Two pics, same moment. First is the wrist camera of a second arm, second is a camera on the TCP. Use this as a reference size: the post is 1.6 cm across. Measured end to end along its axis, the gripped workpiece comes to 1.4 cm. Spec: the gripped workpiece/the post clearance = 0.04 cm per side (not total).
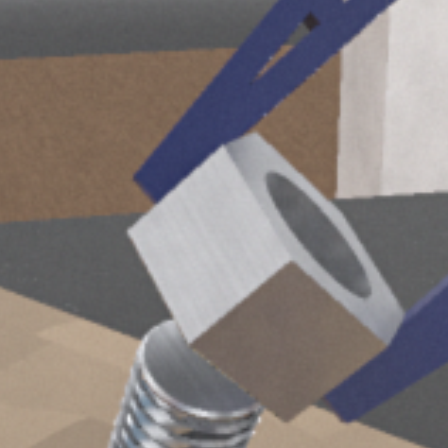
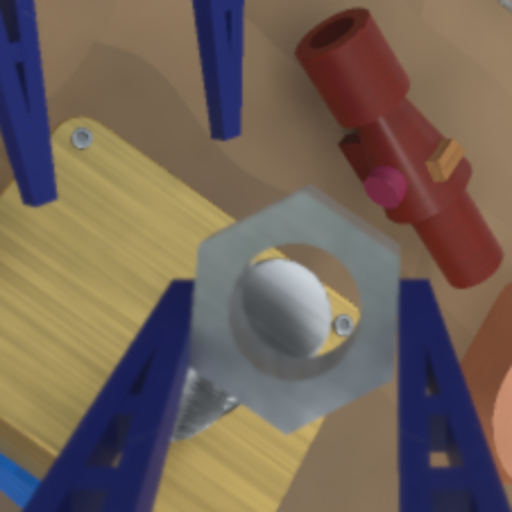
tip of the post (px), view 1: (206, 364)
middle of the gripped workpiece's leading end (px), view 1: (222, 314)
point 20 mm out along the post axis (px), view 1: (256, 229)
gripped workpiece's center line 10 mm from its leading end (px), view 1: (292, 256)
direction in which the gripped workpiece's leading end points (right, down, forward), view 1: [-0.72, 0.57, 0.40]
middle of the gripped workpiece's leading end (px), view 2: (303, 293)
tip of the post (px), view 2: (282, 310)
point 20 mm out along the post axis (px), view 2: (334, 270)
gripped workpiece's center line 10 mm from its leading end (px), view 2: (297, 306)
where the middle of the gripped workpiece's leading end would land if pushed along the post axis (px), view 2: (283, 309)
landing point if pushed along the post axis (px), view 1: (204, 364)
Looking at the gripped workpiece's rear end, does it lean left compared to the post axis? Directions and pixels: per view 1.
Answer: no
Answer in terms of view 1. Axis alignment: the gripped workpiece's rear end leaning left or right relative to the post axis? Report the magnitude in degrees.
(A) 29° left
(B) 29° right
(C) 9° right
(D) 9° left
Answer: B
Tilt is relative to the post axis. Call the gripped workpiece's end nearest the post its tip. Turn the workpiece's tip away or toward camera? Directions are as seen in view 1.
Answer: away
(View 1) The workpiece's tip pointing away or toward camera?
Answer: toward
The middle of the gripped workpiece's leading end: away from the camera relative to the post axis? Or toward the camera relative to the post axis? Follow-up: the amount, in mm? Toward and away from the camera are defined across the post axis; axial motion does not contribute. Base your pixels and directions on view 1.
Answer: 0.2 mm toward
